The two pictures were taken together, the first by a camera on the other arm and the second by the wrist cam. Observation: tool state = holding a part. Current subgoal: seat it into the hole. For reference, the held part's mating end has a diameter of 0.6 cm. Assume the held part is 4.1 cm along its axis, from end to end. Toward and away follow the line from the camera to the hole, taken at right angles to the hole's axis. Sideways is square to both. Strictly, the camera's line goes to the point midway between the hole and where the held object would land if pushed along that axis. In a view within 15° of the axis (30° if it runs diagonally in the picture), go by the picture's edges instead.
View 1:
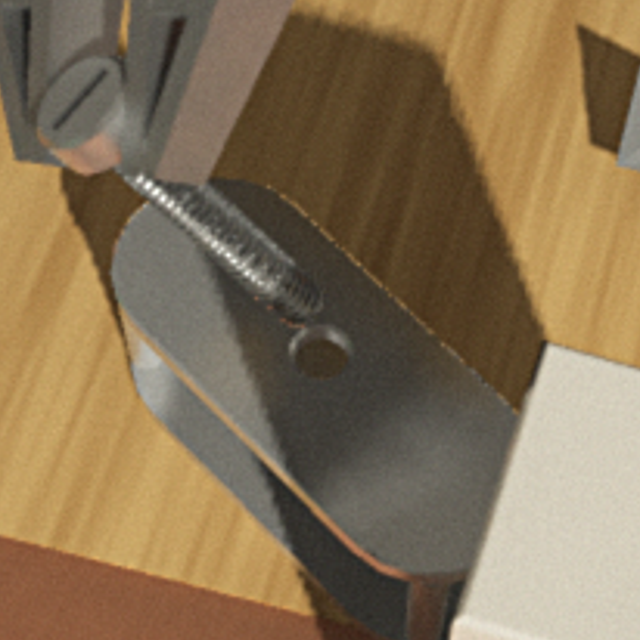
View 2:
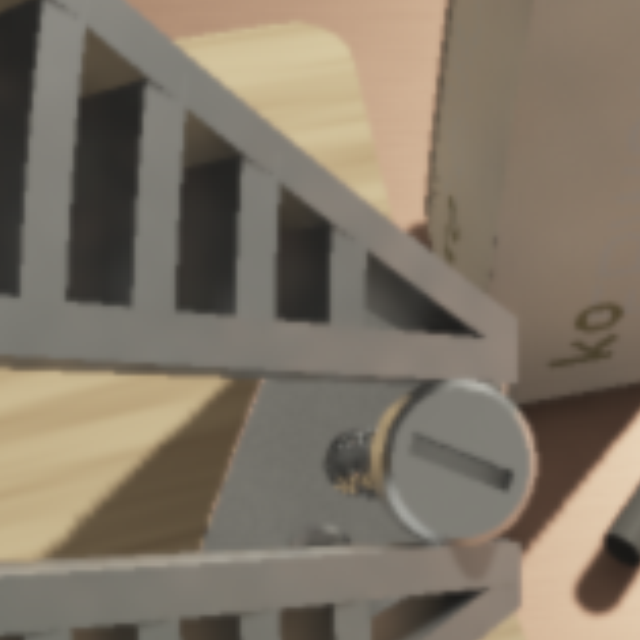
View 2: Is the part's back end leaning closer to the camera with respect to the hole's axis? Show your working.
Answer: Bottom at [354, 463]
30 mm back along its center line: [425, 463]
If it were straight, that would be at [353, 264]
The difference has a component of 167.9 px closer to the camera
At about 11.28 px/mm, that's 167.9 / 11.28 = 14.9 mm
Its back end leans asin(14.9 / 30) = 30° that way, so its bottom points farther from the camera
Final answer: yes

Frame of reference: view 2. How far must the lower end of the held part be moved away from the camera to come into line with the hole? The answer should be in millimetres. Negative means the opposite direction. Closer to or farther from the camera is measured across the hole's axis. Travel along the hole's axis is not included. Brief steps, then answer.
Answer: View 2: bottom at [354, 463], hole at [318, 559]
View 1: bottom at [304, 306], hole at [321, 351]
Let g be the gap along the axis, d the offset away from view 2's camera, and s the offset to the right in view 2
s ≈ 4.1 mm
In view 2 it looks 8.2 mm out along the axis: 0.45 g + 0.89 d - 0.02 s = 8.2
In view 1 it looks 5.3 mm out along the axis: 0.47 g - 0.43 d - 0.77 s = 5.3
Solving: g = 18.1 mm, d = 0.1 mm
Final answer: -0.1

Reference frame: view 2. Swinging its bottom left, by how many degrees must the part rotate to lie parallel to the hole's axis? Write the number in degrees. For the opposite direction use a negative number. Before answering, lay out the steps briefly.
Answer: Bottom at [354, 463]
30 mm back along its center line: [425, 463]
If it were straight, that would be at [353, 264]
The difference has a component of 65.3 px right
At about 12.67 px/mm, that's 65.3 / 12.67 = 5.2 mm
Its back end leans asin(5.2 / 30) = 10° that way, so its bottom points left
Final answer: -10
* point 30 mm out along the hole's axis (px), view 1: [319, 223]
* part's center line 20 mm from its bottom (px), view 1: [204, 214]
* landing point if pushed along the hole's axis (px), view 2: [357, 555]
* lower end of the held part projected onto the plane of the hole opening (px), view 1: [306, 377]

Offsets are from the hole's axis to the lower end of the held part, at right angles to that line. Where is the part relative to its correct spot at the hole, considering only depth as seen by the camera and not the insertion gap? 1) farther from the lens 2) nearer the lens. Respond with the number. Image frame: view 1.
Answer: 2

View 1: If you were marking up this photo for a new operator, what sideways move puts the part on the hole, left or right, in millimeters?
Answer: Right, 1.9 mm
